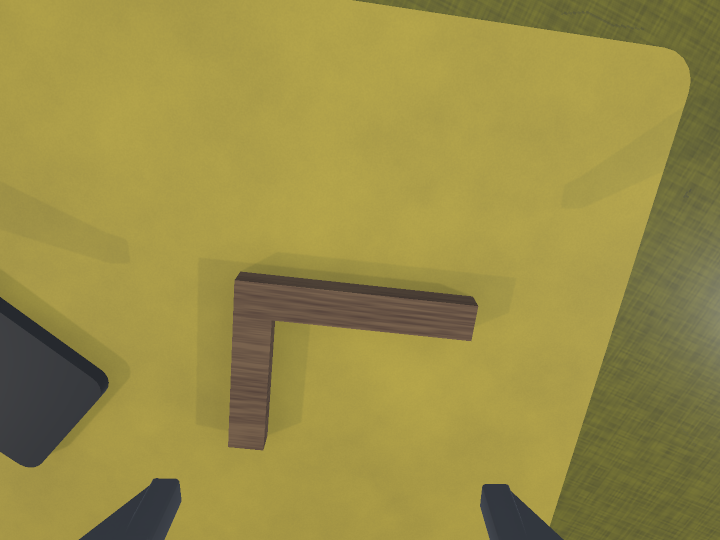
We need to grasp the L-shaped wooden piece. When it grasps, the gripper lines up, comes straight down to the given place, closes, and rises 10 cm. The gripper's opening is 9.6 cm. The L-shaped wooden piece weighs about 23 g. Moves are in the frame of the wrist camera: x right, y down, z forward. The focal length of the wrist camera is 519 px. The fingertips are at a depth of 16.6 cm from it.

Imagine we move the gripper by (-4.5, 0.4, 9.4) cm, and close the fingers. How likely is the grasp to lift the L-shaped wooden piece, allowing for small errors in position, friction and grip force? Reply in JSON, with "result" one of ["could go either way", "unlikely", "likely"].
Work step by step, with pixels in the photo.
Open fingertips: (155, 417) and (347, 421)
Their height above the table: 0.5 cm
Way in: clear.
The fingers overlap it by 0.7 cm from their tips.
Width at the pads: 1.7 cm
Once gripped, the pads press on it about 5° from head-on.
Weight: about 23 g
Center of mass: (313, 336), 5.7 cm horizontally from the middle of where it's gripped
The pads can hold that.
Answer: {"result": "likely"}
